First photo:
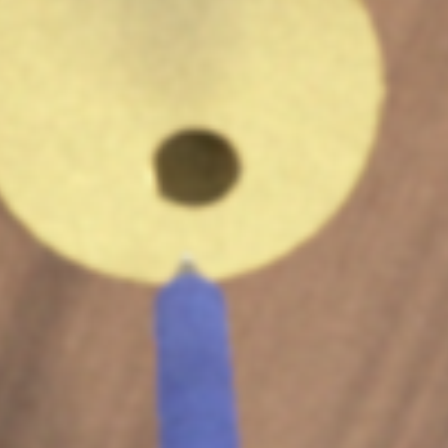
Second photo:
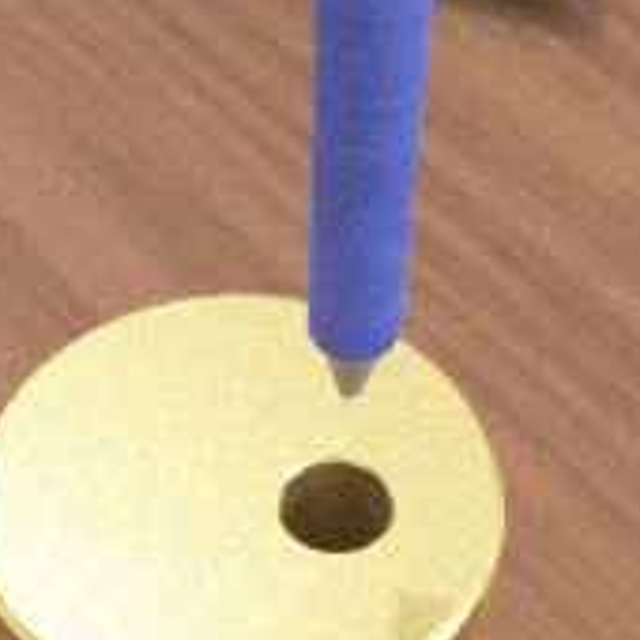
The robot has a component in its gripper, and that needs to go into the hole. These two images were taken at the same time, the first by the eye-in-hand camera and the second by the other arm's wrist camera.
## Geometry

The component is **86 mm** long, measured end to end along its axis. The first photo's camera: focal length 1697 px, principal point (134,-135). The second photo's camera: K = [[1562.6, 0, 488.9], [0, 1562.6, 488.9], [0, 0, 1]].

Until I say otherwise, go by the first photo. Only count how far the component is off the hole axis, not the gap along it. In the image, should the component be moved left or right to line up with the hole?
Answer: Right
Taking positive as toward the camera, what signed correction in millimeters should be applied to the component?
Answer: +1.4 mm
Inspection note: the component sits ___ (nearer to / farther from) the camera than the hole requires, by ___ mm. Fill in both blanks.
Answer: Farther from, 1.4 mm
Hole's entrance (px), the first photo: (195,169)
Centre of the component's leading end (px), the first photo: (186,256)
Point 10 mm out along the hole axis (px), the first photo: (199,212)
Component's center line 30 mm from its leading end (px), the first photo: (198,430)
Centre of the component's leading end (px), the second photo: (349,405)
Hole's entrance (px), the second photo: (336,503)
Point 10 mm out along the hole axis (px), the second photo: (339,435)
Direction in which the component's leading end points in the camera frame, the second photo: [-0.11, 0.59, 0.80]
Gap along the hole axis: 16.6 mm
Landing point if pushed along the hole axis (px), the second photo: (341,523)
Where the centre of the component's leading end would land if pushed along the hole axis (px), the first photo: (181,181)
